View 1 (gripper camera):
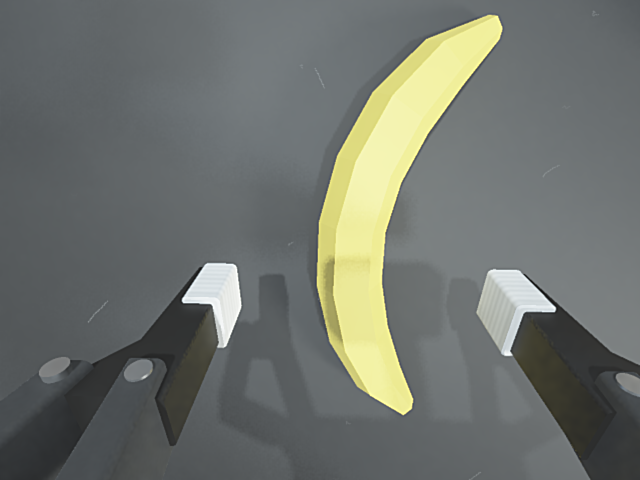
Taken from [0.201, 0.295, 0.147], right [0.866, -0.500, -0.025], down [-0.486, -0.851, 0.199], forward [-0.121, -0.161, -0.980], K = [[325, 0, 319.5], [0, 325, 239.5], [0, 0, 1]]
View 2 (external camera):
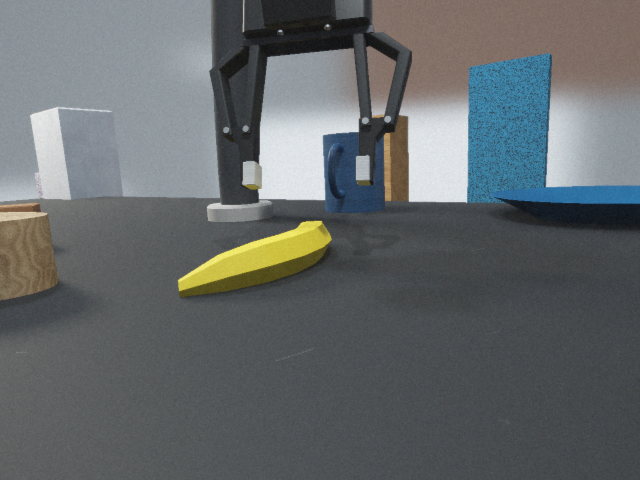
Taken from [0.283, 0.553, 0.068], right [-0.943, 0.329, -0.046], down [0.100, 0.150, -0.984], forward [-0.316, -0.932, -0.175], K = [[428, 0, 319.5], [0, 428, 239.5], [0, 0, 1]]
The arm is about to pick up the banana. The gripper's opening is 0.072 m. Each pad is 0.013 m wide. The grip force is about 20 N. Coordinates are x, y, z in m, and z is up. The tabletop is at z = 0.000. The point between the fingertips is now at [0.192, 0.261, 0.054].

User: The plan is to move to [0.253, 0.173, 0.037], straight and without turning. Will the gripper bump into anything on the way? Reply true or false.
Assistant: false

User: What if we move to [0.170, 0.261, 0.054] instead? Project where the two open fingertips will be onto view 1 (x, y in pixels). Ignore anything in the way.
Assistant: [179, 320] and [413, 326]

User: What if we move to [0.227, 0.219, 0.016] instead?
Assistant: [386, 298] and [558, 303]

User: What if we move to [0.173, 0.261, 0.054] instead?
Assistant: [189, 314] and [424, 320]

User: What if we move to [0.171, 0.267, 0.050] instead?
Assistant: [178, 298] and [406, 303]

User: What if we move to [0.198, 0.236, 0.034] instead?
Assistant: [302, 315] and [498, 320]
